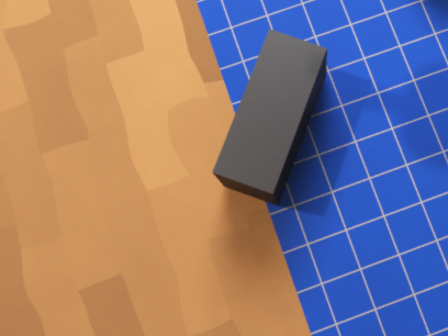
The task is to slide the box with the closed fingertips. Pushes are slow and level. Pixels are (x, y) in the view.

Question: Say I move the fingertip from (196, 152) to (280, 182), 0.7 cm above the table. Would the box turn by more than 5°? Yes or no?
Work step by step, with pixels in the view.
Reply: In the view, it goes mostly right.
The center of mass is at (273, 120). Projected to the push's height, it's at (275, 127).
The push's line passes below the center of mass.
Pushing right, below the center of mass, turns it counterclockwise.
Answer: Yes
